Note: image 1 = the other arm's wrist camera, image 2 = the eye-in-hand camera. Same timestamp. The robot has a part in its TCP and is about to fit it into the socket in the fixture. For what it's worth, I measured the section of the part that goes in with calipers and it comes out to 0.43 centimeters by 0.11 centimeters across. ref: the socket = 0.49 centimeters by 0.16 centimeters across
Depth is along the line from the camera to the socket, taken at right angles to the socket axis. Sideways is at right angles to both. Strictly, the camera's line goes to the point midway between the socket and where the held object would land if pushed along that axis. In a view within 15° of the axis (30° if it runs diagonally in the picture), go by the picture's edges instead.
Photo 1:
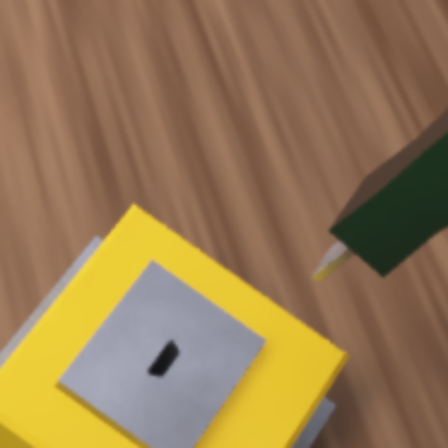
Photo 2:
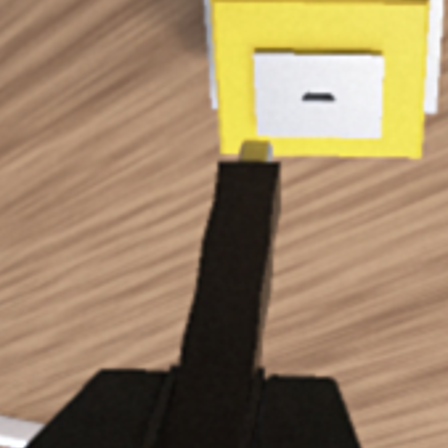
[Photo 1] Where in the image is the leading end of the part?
[324, 266]
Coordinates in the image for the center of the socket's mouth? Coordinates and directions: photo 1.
[165, 359]
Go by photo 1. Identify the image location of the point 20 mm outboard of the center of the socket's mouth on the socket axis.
[223, 267]
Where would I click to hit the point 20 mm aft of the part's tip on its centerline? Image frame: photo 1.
[438, 175]
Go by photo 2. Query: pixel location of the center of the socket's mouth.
[318, 97]
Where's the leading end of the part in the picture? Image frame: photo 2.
[256, 143]
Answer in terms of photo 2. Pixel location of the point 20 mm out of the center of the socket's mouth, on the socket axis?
[313, 192]
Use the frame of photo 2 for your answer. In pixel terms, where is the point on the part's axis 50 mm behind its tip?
[213, 417]
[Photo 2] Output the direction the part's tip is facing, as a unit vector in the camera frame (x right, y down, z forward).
[0.05, -0.53, 0.85]
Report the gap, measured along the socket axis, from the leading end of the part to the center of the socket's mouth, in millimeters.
19.2 mm
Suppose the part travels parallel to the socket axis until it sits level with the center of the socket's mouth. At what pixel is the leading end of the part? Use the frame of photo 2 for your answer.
[266, 53]
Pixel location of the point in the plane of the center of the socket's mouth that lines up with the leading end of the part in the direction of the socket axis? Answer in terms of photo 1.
[259, 353]
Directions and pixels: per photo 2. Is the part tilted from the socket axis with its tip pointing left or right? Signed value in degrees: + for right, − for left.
1
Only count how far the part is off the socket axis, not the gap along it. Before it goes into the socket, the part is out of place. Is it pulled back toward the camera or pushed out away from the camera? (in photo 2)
Pulled back
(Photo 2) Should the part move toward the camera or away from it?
away
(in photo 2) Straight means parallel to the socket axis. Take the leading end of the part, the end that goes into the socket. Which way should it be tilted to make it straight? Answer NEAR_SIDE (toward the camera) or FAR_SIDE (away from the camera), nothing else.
NEAR_SIDE
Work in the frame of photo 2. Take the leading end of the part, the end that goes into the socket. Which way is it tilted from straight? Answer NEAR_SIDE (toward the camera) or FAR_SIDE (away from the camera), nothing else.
FAR_SIDE
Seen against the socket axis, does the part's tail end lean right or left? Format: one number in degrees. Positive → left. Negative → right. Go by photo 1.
-9
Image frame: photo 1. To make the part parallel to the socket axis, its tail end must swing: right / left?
left
